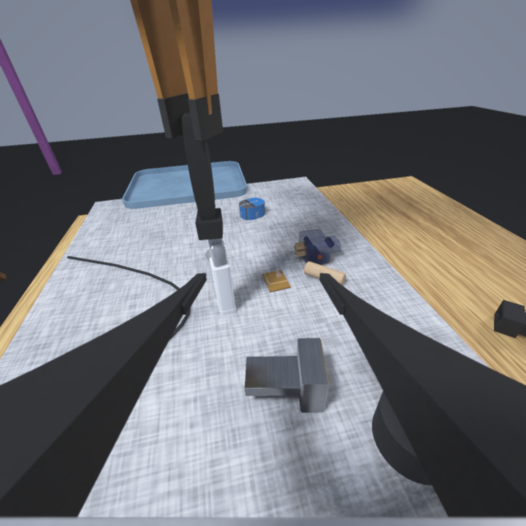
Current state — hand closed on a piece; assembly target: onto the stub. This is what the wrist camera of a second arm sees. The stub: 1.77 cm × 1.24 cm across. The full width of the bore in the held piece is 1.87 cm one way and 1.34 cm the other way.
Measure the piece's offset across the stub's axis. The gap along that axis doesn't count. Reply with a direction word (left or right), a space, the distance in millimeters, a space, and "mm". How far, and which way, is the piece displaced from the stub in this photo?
left 2.6 mm
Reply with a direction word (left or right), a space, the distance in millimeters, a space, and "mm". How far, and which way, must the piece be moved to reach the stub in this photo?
right 2.6 mm
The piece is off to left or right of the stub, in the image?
Left
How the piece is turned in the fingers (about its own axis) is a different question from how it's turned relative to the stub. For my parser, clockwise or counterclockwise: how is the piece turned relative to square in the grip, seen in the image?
counterclockwise
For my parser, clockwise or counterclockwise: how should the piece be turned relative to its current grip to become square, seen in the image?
clockwise
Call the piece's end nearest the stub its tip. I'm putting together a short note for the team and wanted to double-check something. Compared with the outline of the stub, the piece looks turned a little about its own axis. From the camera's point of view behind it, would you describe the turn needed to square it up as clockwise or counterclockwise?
Counterclockwise
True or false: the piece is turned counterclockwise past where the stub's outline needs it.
False
